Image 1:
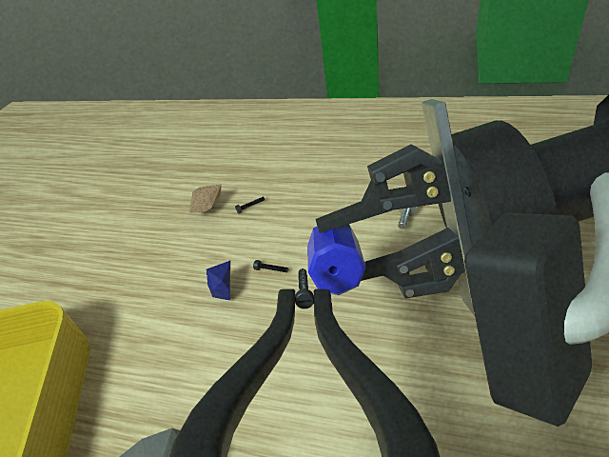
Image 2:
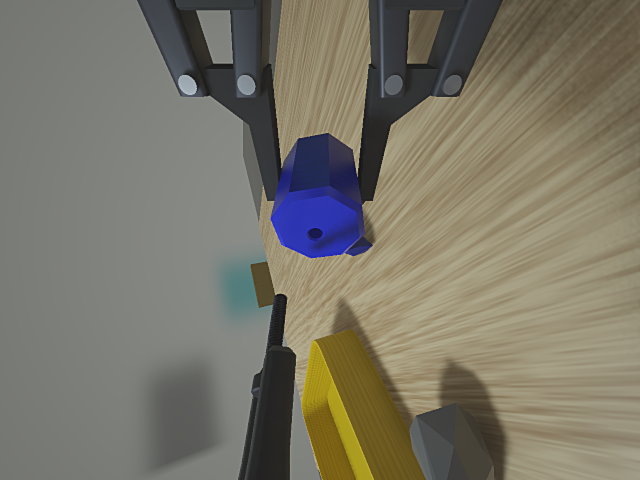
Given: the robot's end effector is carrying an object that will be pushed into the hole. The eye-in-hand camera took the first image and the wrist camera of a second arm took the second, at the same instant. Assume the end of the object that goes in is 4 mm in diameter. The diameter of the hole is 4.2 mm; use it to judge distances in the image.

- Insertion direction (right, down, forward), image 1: [0.00, -0.36, 0.93]
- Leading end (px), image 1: (302, 272)

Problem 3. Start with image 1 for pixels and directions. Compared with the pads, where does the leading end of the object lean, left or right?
Left

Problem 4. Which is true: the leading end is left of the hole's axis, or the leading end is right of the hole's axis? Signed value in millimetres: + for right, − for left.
-14.4

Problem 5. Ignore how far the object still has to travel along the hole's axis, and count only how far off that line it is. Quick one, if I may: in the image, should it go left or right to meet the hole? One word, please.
right
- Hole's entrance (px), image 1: (333, 270)
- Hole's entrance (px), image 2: (315, 234)
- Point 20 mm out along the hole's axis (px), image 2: (313, 291)
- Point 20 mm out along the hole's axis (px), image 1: (336, 290)
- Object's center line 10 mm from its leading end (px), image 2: (276, 328)
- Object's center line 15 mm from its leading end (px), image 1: (303, 288)
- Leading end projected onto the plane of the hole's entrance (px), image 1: (302, 259)
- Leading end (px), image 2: (280, 297)

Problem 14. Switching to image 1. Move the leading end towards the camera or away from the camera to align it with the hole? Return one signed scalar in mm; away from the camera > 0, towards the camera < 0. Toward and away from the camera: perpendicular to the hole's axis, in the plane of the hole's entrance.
6.9

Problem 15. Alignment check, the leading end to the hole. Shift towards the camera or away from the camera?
Away
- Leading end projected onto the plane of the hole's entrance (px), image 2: (285, 262)
